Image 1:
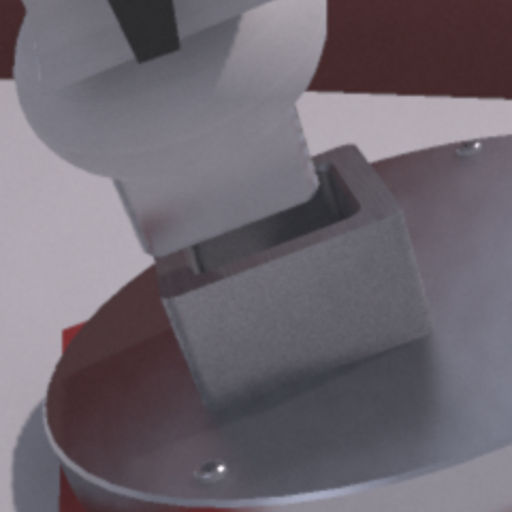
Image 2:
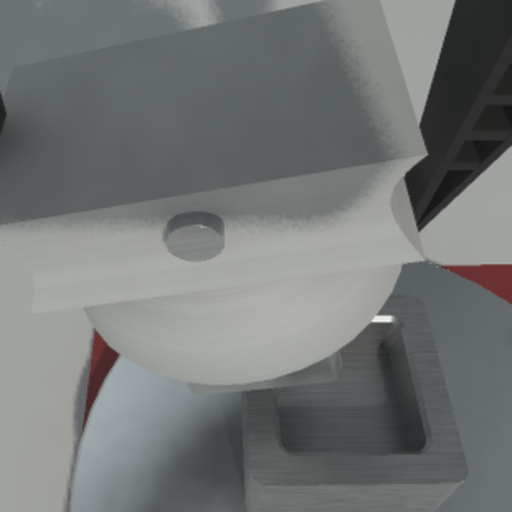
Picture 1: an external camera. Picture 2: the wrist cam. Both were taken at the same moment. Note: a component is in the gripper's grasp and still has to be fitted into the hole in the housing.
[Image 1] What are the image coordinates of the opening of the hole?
(263, 216)
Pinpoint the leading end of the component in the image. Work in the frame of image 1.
(218, 183)
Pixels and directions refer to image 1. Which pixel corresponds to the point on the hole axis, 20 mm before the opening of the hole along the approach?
(229, 116)
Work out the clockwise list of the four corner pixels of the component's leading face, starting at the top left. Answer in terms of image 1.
(130, 172), (281, 112), (318, 196), (150, 261)
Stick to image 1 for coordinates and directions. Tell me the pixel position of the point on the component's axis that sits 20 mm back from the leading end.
(181, 81)
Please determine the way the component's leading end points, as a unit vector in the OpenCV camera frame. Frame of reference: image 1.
[0.35, 0.65, 0.67]
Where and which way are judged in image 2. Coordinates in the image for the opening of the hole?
(345, 380)
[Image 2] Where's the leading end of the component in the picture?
(262, 323)
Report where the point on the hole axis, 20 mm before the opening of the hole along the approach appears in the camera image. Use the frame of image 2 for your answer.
(361, 336)
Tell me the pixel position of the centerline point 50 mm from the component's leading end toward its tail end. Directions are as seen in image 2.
(201, 157)
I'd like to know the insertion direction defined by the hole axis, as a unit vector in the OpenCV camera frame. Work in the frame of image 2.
[0.00, 0.64, 0.77]
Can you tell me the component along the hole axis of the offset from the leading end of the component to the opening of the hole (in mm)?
15.2 mm
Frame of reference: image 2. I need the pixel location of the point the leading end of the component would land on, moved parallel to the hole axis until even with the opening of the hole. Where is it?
(258, 357)
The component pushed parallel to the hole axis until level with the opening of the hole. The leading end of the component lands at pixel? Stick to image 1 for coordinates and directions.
(246, 262)
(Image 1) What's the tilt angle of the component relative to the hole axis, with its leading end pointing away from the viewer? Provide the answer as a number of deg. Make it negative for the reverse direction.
14
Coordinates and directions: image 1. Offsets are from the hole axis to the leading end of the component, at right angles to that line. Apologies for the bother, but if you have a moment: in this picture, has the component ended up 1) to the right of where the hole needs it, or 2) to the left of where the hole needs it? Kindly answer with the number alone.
2
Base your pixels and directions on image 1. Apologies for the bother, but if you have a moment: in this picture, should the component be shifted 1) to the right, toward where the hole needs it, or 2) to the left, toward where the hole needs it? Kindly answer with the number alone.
1
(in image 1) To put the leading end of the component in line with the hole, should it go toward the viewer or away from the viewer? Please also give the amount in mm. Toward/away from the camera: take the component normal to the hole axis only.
away, 19.0 mm
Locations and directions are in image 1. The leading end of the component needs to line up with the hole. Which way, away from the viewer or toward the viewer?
away
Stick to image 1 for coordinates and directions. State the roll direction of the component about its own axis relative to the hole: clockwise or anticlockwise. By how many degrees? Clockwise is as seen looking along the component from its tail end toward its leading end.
clockwise, 1 degree
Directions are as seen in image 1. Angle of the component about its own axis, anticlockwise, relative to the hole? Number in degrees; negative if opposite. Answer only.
-1
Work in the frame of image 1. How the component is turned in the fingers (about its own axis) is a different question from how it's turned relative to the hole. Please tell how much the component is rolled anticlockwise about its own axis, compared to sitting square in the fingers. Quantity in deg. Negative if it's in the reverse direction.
0
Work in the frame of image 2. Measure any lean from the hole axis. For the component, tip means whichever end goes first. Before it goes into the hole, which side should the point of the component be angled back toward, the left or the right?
It should be angled back toward the left.
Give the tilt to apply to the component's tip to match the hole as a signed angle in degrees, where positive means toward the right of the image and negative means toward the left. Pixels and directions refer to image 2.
-13°
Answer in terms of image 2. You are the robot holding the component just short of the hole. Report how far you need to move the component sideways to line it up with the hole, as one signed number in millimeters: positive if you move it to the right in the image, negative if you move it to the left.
+19.8 mm
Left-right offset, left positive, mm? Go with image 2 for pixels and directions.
19.8 mm
